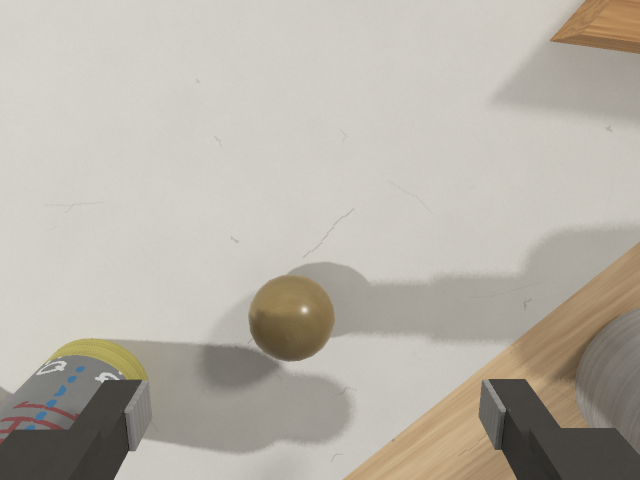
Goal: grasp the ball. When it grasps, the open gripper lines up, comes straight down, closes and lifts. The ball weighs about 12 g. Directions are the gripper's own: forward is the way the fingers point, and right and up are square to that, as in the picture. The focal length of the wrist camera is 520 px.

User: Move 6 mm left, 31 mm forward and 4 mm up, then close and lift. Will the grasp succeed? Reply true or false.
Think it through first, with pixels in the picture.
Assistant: Open fingertips: [158, 338] and [436, 337]
Their height above the table: 37 mm
Way in: clear.
Between the pads: nothing. They close 4 mm short of it.
Answer: false

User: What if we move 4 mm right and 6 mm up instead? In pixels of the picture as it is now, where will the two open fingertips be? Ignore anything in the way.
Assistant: [163, 379] and [495, 378]

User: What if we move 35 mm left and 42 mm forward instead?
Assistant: [92, 334] and [353, 334]

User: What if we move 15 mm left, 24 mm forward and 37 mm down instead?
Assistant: [138, 451] and [409, 450]

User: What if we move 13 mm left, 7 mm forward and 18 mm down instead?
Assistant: [121, 437] and [428, 436]

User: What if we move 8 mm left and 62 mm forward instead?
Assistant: [177, 312] and [414, 312]

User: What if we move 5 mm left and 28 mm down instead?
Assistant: [143, 478] and [456, 477]

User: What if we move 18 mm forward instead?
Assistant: [167, 368] and [463, 367]
